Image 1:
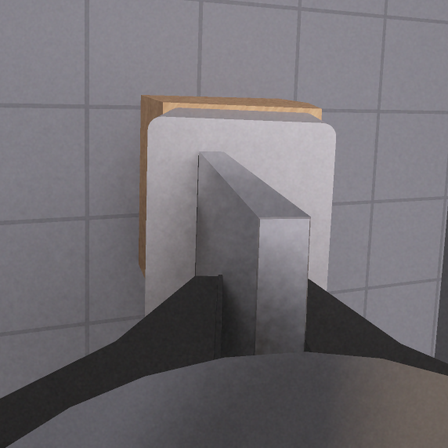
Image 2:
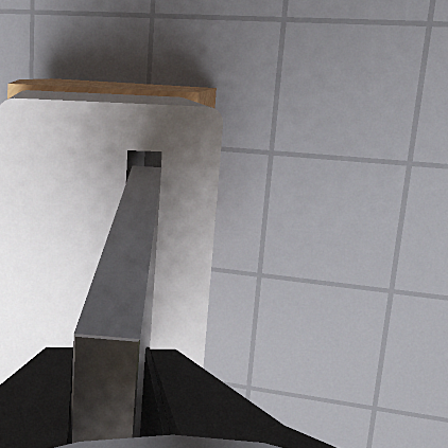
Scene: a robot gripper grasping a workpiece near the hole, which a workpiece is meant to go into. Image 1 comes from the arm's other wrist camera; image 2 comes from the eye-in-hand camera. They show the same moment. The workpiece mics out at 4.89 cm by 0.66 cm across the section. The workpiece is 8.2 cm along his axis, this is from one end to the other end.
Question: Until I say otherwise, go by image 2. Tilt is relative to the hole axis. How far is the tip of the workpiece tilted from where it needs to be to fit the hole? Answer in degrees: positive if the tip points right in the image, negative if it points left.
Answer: +9.8°
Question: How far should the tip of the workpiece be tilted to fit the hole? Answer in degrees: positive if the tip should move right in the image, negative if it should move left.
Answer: -9.8°
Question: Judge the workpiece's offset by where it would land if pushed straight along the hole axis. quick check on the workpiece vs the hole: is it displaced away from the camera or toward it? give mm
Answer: away from the camera, 2.2 mm
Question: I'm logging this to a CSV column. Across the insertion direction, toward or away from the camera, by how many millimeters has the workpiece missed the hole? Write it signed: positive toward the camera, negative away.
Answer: -2.2
